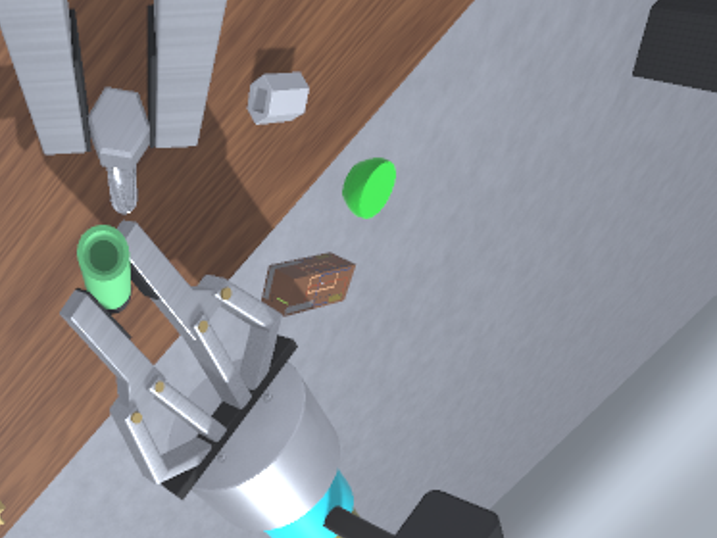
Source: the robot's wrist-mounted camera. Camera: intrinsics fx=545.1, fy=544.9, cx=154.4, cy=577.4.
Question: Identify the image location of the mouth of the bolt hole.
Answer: (103, 253)
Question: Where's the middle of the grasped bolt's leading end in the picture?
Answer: (123, 199)
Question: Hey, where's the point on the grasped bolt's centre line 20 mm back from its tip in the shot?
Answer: (121, 169)
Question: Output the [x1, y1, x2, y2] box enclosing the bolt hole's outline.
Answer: [88, 237, 118, 269]
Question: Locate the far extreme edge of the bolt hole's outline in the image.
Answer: (101, 237)
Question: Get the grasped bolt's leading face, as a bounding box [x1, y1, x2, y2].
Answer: [111, 184, 136, 214]
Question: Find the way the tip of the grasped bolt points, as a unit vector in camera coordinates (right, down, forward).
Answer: [-0.03, -0.28, 0.96]
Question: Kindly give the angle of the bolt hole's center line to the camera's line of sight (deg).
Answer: 21.9
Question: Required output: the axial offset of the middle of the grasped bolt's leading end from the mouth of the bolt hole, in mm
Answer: 3
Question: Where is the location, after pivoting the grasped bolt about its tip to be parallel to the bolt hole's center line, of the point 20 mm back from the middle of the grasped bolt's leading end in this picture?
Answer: (121, 159)
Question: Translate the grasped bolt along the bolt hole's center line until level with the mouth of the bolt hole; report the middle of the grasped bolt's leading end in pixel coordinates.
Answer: (124, 204)
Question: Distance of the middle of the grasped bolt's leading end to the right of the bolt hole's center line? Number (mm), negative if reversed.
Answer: 8
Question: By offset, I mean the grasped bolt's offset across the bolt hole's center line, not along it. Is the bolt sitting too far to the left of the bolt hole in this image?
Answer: No
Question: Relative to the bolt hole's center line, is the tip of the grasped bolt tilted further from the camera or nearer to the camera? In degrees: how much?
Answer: 6.8° further
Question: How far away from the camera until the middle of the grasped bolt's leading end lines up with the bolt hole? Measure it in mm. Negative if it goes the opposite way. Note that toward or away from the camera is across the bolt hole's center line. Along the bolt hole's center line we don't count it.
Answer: -13
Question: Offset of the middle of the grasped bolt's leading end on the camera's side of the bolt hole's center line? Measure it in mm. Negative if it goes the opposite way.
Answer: -13
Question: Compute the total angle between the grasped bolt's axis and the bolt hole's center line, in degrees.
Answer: 6.8
